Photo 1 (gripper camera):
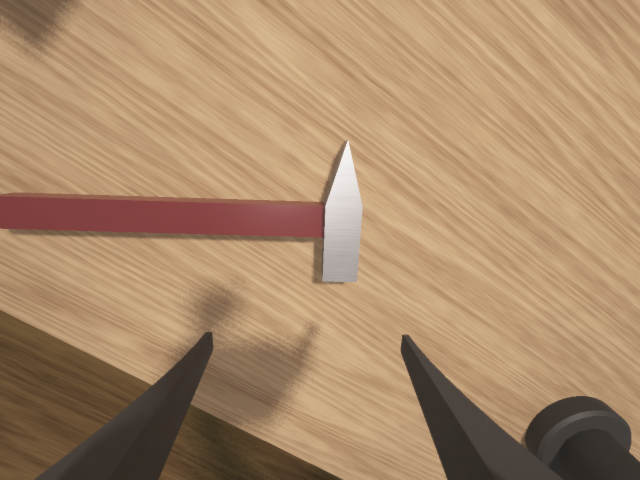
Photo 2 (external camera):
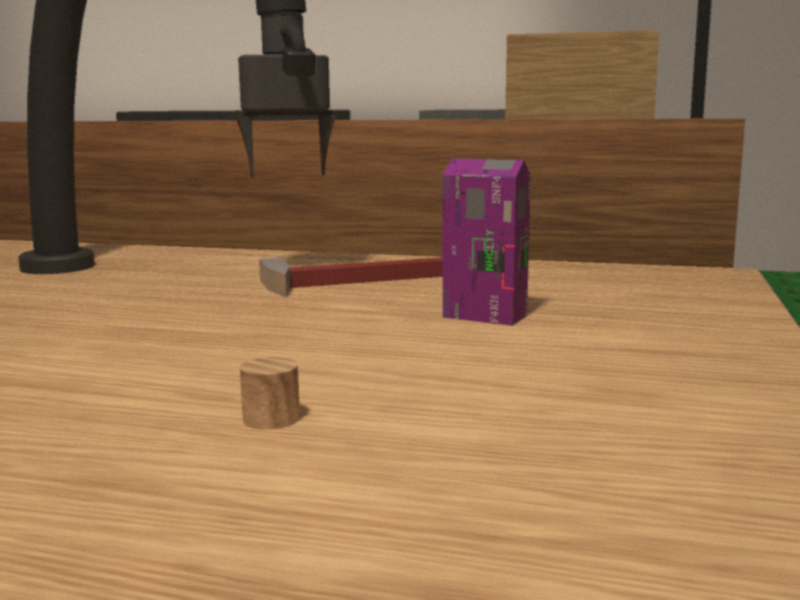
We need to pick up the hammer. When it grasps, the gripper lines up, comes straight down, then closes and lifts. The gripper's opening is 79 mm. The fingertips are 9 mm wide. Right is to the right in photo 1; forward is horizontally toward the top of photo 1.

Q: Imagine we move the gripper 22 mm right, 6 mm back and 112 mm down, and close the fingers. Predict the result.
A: It's held firmly, and lifts cleanly.

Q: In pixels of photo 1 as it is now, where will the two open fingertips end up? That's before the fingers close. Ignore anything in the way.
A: (288, 260) and (388, 262)

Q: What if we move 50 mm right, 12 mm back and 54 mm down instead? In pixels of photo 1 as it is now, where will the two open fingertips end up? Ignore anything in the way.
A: (327, 301) and (456, 303)

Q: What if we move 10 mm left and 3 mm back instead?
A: (188, 345) and (376, 347)

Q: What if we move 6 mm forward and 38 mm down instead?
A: (234, 286) and (382, 289)

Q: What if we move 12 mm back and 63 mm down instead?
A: (246, 295) and (371, 297)
